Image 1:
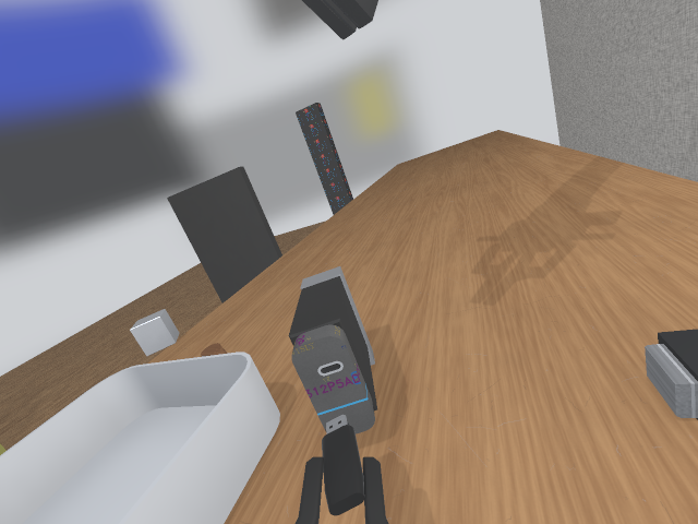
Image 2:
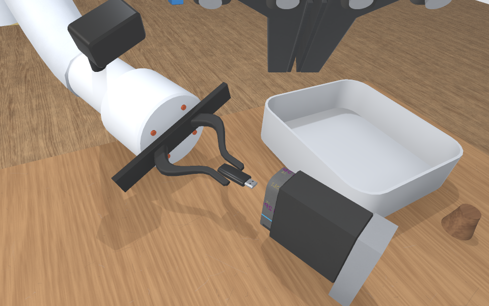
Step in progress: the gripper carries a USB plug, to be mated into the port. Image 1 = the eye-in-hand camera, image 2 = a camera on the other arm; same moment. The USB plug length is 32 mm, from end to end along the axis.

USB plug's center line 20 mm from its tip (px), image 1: (342, 467)
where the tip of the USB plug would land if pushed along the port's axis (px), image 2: (272, 197)
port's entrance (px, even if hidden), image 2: (272, 188)
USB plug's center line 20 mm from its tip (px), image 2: (233, 174)
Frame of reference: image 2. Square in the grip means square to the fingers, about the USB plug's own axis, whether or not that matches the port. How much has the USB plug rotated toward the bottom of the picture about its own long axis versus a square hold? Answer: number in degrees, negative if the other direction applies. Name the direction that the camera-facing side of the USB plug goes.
-27
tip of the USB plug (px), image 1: (335, 420)
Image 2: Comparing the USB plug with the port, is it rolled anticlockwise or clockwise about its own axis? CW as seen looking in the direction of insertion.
anticlockwise
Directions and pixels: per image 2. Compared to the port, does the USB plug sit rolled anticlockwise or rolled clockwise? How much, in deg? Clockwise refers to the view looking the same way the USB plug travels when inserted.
7° anticlockwise
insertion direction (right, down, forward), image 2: [0.76, 0.46, -0.45]
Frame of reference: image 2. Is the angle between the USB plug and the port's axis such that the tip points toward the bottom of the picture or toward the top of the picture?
up
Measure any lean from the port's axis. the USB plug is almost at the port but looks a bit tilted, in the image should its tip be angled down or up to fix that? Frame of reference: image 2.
its tip should be angled down.
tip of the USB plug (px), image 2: (254, 185)
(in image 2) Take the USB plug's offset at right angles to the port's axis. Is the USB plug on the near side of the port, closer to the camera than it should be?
No
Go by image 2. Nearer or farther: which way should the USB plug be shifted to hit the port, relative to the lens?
Nearer
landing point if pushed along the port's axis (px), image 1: (336, 390)
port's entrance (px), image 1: (330, 368)
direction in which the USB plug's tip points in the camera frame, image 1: [-0.14, -0.26, 0.96]
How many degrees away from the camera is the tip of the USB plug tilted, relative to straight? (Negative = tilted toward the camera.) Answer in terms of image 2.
4°
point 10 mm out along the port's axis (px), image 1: (330, 384)
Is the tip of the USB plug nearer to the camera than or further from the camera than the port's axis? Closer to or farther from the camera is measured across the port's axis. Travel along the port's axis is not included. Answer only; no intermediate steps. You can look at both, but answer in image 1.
further
